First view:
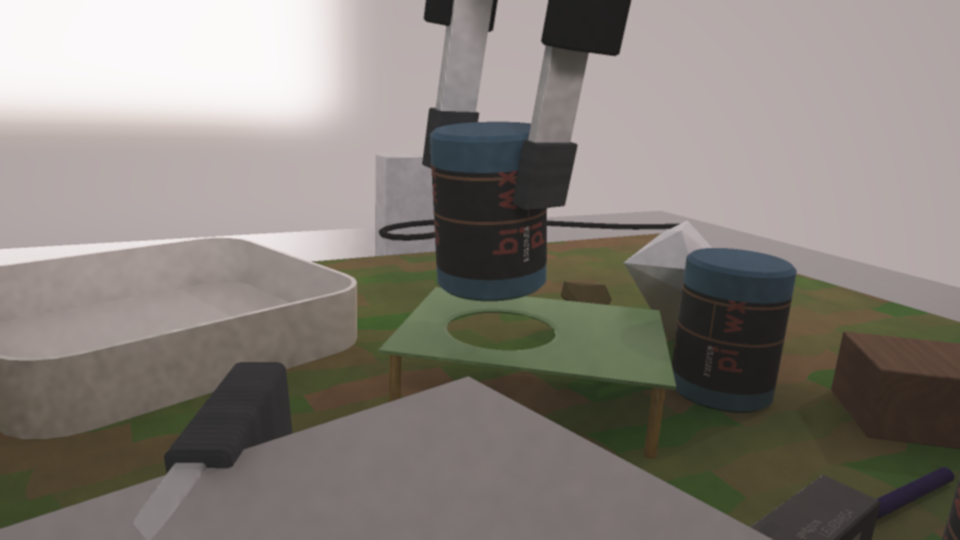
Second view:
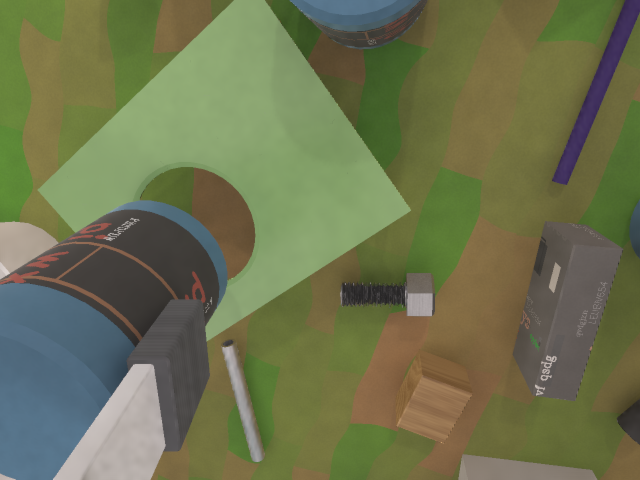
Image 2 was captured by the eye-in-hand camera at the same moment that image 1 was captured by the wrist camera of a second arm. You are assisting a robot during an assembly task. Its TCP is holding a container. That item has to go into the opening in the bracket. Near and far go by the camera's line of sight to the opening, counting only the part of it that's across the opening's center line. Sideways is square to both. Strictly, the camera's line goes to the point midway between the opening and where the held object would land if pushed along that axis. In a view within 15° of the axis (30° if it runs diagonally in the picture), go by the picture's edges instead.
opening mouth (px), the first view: (501, 327)
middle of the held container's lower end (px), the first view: (491, 282)
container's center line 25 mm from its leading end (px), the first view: (490, 228)
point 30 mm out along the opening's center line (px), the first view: (505, 264)
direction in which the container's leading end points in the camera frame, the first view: [0.03, 0.94, 0.34]
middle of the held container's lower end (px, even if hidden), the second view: (163, 263)
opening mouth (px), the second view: (194, 230)
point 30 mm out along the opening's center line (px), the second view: (155, 257)
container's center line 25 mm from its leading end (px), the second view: (123, 302)
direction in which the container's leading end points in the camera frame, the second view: [0.14, -0.42, 0.90]
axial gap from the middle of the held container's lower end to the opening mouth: 22.1 mm
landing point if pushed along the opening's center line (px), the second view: (190, 242)
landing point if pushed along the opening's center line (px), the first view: (489, 328)

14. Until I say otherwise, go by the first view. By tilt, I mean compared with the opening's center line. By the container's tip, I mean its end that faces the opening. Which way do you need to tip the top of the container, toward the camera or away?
away

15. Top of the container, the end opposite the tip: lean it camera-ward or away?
Away

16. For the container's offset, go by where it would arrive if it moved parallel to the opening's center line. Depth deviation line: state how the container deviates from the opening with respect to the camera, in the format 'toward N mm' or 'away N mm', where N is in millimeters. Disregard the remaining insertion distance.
toward 2.3 mm

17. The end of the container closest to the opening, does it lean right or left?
It leans right.

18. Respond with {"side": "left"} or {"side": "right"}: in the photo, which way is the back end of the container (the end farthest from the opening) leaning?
{"side": "left"}
